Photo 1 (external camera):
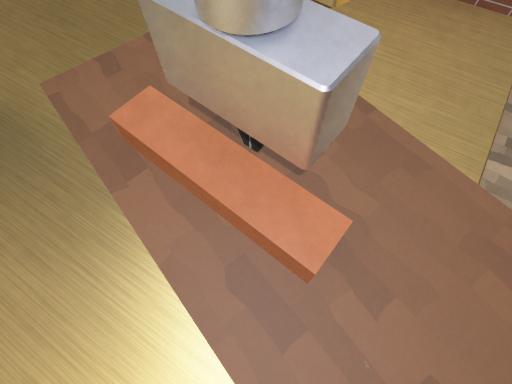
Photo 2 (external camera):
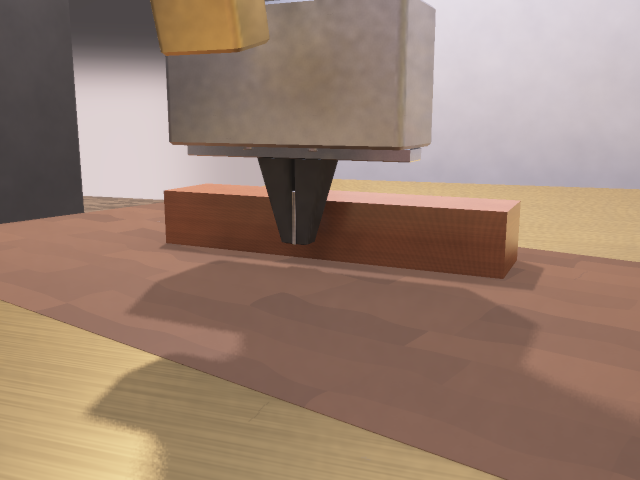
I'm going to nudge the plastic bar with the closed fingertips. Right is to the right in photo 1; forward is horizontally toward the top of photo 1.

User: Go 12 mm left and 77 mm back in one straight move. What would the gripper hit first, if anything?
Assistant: The plastic bar
